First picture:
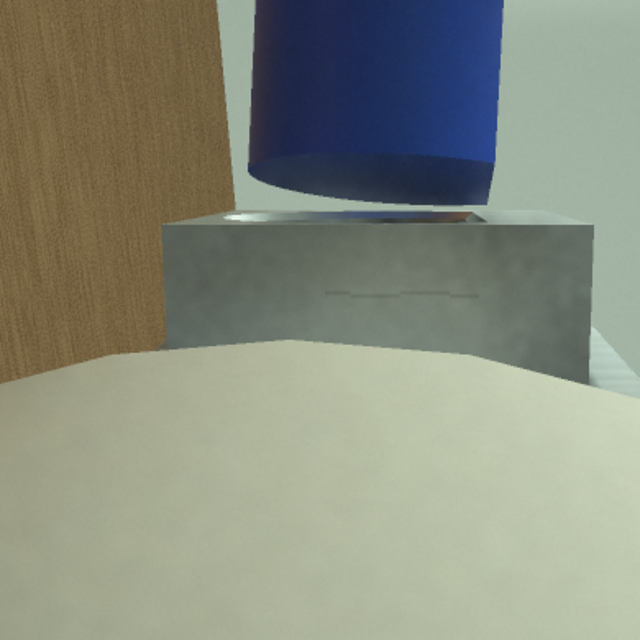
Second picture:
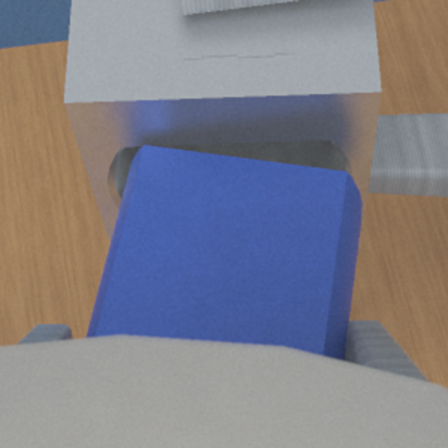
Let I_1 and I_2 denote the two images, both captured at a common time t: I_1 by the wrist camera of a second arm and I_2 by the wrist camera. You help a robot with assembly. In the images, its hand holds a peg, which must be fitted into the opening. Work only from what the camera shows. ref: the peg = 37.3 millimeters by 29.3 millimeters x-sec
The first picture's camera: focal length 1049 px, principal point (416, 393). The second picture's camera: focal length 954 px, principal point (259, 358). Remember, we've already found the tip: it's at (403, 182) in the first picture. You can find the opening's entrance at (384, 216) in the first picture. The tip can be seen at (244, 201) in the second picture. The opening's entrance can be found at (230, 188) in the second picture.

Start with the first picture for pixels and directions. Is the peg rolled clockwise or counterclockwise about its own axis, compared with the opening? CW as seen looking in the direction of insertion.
Clockwise
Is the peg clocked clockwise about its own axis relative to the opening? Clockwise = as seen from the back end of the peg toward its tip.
Yes
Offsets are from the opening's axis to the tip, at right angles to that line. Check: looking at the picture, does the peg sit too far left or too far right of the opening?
Too far right
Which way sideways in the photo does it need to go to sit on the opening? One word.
left
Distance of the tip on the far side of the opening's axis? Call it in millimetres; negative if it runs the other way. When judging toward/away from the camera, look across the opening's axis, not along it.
-2.4
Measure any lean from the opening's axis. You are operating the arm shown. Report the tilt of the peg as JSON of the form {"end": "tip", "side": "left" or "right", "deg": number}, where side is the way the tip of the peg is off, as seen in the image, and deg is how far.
{"end": "tip", "side": "left", "deg": 3}
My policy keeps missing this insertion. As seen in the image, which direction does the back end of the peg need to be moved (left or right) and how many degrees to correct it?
Left, 3 degrees
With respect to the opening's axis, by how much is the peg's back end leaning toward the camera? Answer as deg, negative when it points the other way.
-10
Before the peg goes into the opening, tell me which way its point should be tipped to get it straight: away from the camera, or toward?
Away
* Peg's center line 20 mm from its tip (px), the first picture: (411, 16)
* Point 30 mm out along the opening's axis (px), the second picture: (232, 356)
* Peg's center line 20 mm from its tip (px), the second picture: (224, 309)
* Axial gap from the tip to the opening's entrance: 4.1 mm
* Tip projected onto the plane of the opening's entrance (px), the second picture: (244, 179)
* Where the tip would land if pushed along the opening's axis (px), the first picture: (403, 217)
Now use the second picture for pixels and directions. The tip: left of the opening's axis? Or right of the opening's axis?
Right
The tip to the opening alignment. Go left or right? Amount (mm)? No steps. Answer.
Left, 2.2 mm
